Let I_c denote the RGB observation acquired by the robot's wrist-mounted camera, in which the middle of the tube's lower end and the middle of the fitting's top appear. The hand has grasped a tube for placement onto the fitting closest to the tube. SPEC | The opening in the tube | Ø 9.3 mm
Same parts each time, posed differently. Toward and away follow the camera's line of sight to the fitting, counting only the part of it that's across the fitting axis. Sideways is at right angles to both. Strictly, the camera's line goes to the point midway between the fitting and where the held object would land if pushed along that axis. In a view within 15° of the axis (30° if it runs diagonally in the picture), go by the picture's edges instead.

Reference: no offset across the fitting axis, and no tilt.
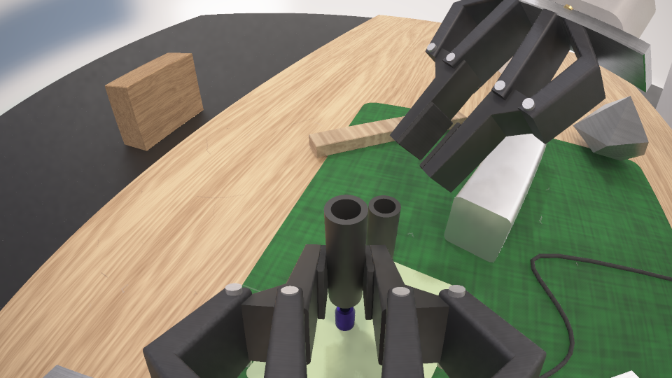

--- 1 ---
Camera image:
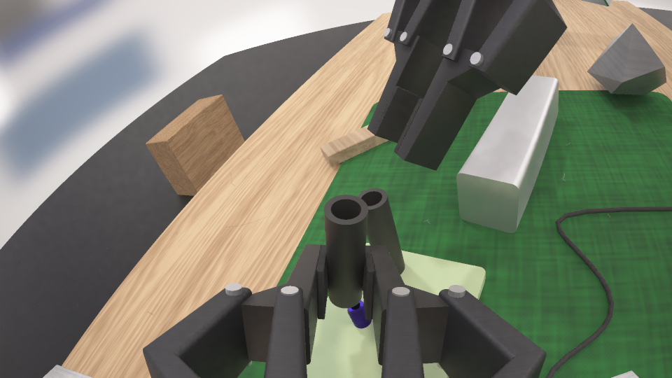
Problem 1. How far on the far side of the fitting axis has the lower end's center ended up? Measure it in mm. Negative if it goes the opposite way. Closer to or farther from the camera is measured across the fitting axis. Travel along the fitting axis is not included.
-1.5
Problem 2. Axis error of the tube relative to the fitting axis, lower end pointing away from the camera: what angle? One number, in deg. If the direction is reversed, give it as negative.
+7
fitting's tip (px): [355, 305]

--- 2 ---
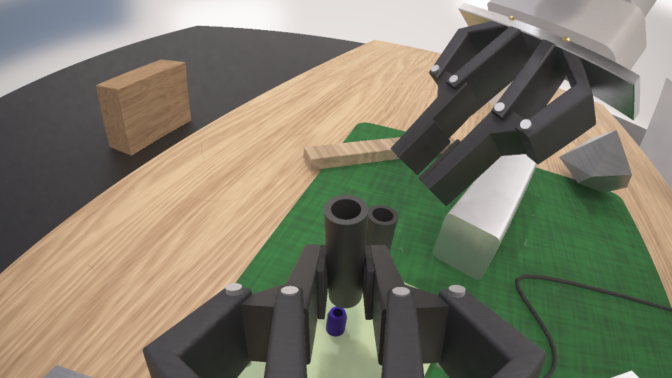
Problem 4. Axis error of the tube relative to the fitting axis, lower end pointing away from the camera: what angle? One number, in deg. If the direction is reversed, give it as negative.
+5
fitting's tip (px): [337, 312]

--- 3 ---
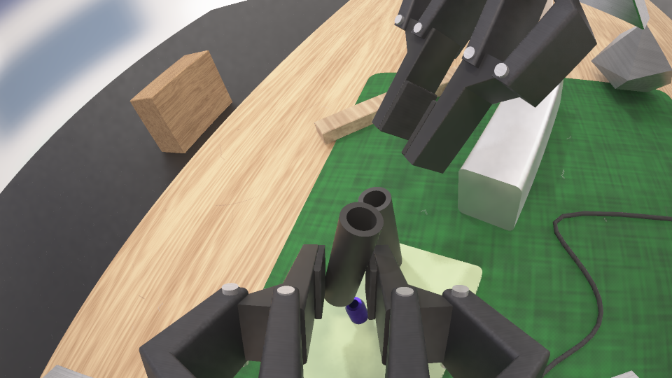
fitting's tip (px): [353, 303]

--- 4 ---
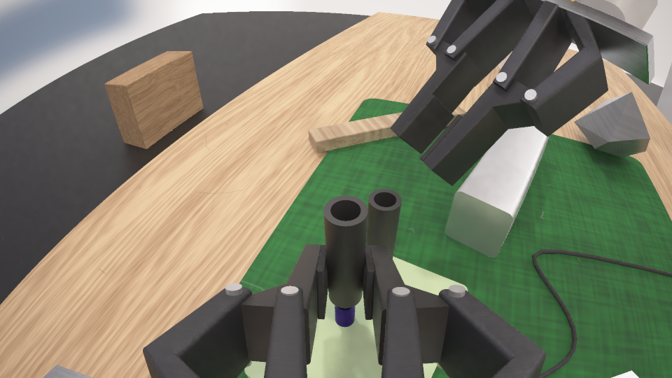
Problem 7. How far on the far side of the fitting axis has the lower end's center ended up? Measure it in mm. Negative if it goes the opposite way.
-0.1
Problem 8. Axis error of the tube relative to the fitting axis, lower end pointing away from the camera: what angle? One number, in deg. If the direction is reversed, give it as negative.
+1
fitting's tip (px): [345, 303]
